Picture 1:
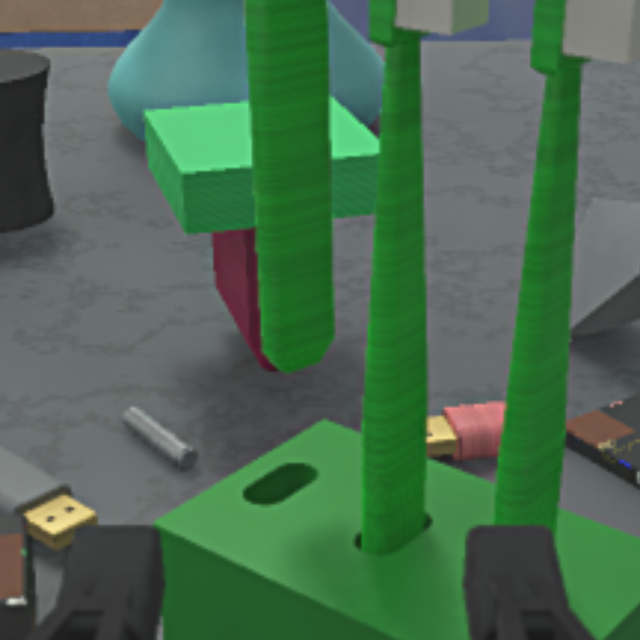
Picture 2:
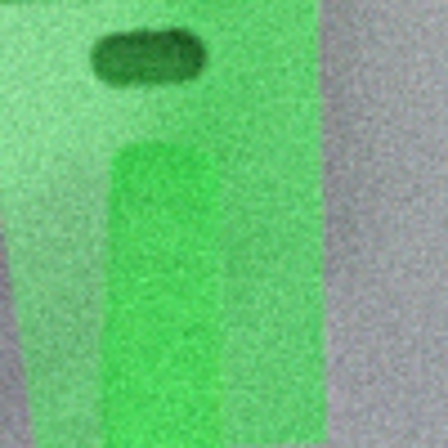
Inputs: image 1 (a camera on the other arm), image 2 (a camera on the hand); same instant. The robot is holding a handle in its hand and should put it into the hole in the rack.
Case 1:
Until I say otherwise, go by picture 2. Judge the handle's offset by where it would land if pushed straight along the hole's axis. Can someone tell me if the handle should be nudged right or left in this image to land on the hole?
It should be nudged left.
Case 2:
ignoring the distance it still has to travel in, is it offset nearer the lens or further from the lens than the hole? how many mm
further from the lens, 3.1 mm
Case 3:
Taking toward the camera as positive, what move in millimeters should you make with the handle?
3.1 mm
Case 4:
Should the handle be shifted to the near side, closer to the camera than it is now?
Yes
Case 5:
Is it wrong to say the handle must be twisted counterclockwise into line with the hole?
No
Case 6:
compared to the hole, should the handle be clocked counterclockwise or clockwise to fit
counterclockwise
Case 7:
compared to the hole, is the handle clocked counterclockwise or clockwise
clockwise
